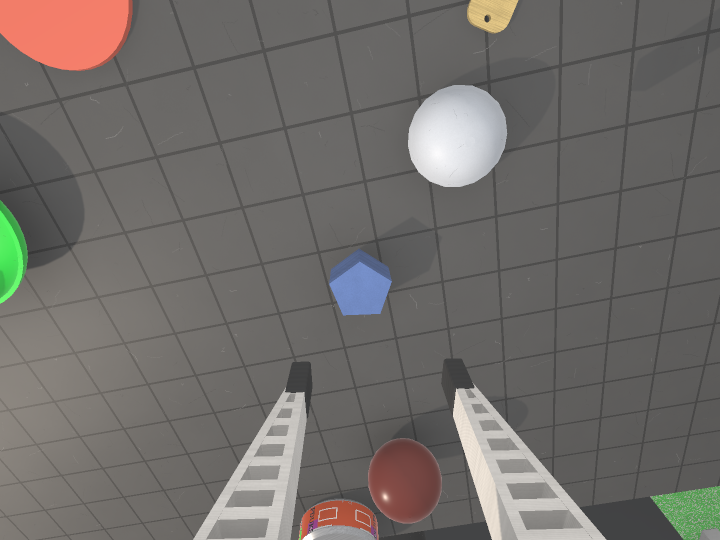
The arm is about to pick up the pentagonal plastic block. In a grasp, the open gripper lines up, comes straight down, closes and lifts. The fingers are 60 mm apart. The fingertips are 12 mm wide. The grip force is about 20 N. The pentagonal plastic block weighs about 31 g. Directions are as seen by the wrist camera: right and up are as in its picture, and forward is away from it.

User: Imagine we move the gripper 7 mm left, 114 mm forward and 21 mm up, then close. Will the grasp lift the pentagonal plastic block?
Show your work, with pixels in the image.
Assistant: Open fingertips: (322, 305) and (399, 303)
Their height above the table: 10 mm
Way in: clear.
The fingers overlap it by 16 mm from their tips.
Width at the pads: 30 mm
Once gripped, the pads press on it about 20° from head-on.
Weight: about 31 g
Center of mass: (360, 283), 18 mm horizontally from the middle of where it's gripped
The pads can hold that.
Answer: Yes

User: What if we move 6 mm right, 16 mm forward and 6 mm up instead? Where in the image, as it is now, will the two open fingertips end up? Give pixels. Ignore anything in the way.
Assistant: (328, 352) and (447, 350)

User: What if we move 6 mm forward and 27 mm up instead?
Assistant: (313, 313) and (439, 310)

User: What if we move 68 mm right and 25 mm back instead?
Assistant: (478, 393) and (630, 389)

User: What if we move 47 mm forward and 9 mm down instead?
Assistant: (322, 365) and (423, 363)

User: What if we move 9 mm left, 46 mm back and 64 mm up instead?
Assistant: (265, 220) and (447, 218)

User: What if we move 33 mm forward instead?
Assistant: (319, 357) and (428, 354)

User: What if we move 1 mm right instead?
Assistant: (313, 374) and (443, 371)

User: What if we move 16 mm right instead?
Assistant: (346, 374) and (476, 371)
